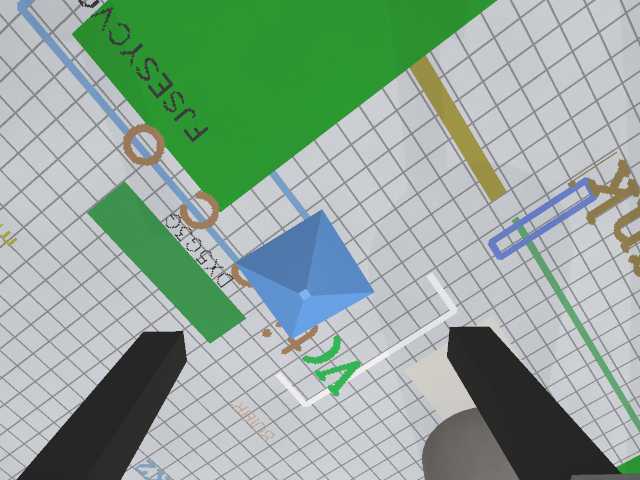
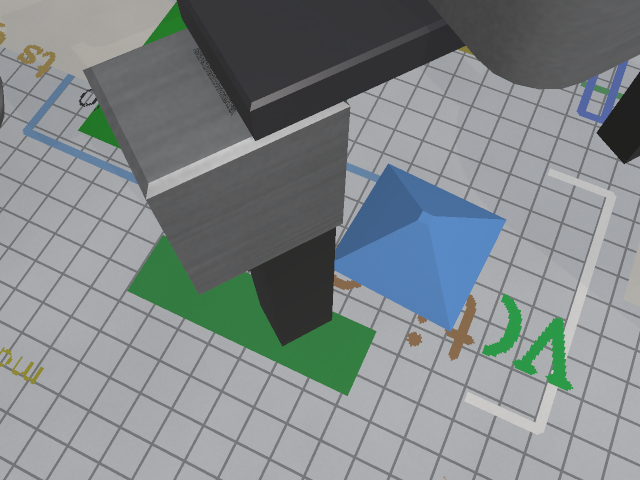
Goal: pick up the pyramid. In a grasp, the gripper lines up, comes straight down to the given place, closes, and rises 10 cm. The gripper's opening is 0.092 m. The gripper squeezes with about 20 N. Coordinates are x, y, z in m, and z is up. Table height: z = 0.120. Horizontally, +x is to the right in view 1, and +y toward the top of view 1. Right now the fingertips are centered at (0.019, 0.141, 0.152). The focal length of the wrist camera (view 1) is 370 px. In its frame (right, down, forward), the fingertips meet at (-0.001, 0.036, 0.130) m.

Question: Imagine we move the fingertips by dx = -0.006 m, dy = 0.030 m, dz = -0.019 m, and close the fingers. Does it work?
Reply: No
